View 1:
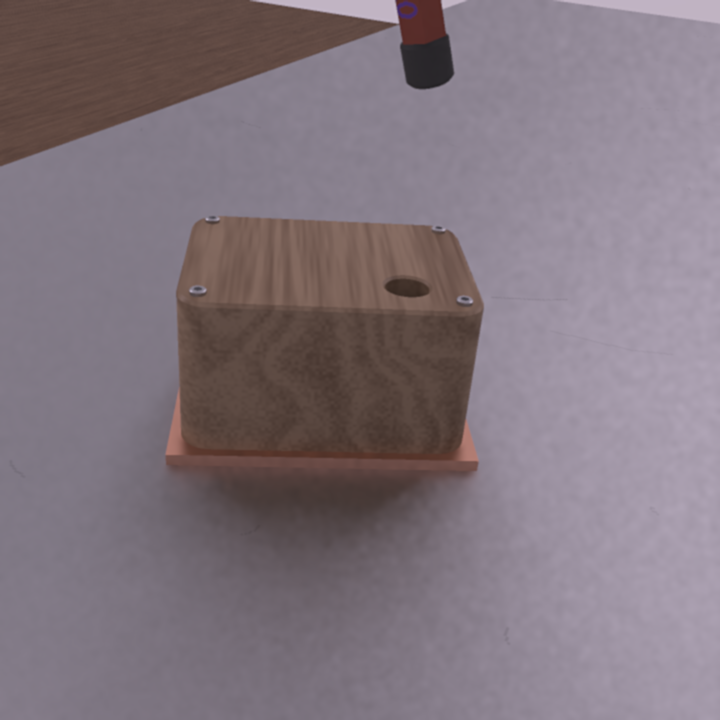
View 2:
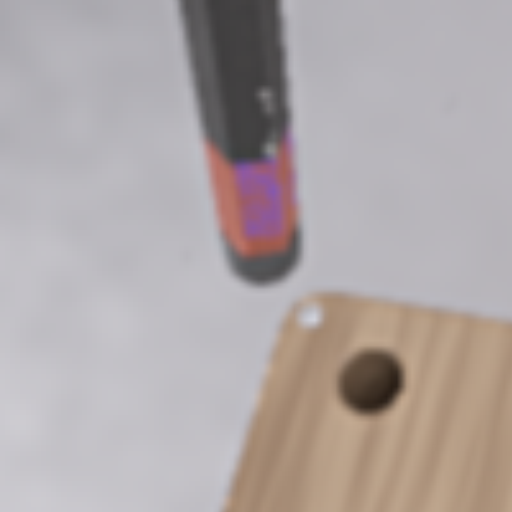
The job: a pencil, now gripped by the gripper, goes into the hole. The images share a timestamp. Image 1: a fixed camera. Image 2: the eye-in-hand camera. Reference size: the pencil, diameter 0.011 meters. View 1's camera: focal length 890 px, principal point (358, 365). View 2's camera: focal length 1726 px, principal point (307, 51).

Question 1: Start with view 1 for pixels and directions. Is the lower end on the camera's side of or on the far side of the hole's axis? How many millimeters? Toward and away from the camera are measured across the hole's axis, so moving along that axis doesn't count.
Camera's side, 0.2 mm

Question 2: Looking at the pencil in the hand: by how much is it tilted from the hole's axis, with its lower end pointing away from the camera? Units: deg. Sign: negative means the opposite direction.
7.0

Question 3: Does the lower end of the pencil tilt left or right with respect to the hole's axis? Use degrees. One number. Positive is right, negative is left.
15.3

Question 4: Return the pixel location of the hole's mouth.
(407, 286)

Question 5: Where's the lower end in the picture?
(430, 81)

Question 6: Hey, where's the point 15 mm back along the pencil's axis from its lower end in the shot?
(420, 13)

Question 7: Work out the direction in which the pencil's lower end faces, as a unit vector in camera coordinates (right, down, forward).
[0.20, 0.79, 0.58]

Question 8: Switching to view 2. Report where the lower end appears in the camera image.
(263, 252)

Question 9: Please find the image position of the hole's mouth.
(369, 379)

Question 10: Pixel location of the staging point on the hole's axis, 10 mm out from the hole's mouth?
(351, 357)

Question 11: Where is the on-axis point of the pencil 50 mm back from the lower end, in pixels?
(239, 72)

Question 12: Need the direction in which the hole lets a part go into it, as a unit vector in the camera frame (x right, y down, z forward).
[0.32, 0.49, 0.81]

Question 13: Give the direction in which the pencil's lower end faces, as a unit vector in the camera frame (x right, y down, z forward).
[0.03, 0.51, 0.86]

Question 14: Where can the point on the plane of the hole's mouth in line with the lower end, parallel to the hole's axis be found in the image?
(369, 378)

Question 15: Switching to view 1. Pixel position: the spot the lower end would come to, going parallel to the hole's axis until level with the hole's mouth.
(407, 286)
